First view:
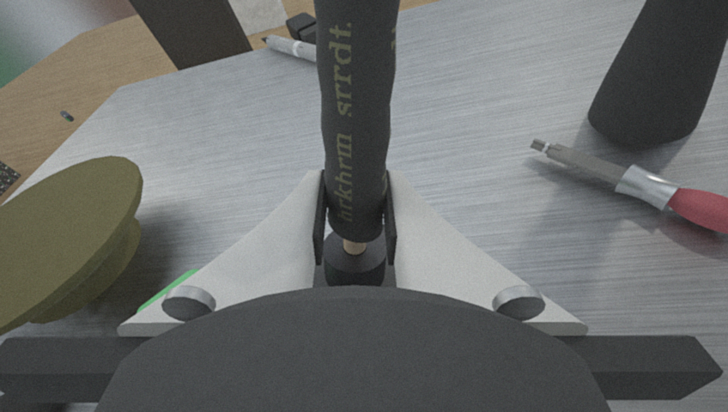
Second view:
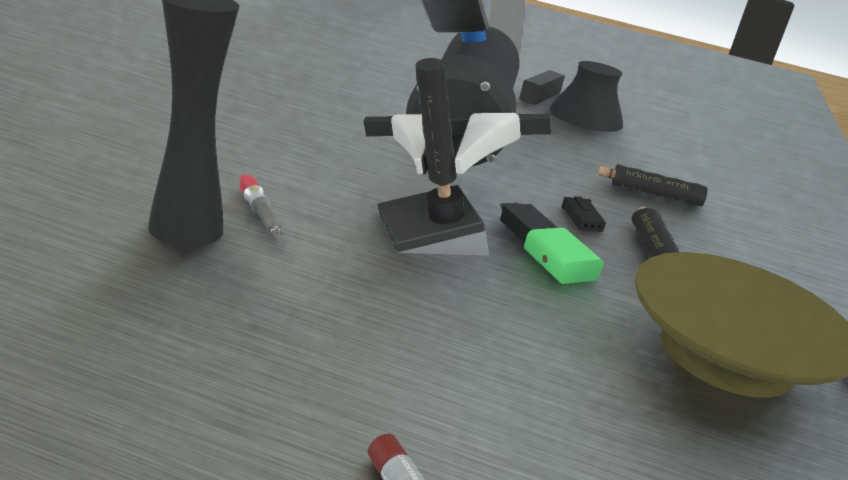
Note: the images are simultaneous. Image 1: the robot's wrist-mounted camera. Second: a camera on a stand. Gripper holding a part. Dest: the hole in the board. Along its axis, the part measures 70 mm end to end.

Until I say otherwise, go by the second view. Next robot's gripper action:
It's lined up and straight, so guide it straight in.
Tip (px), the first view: (354, 246)
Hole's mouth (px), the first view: (354, 246)
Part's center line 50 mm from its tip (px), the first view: (355, 64)
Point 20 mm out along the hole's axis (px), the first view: (354, 191)
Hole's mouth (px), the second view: (444, 194)
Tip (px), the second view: (444, 194)
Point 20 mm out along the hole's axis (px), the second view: (440, 159)
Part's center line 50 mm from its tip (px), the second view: (434, 103)
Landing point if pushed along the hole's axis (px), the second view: (444, 194)
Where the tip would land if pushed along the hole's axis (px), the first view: (354, 246)
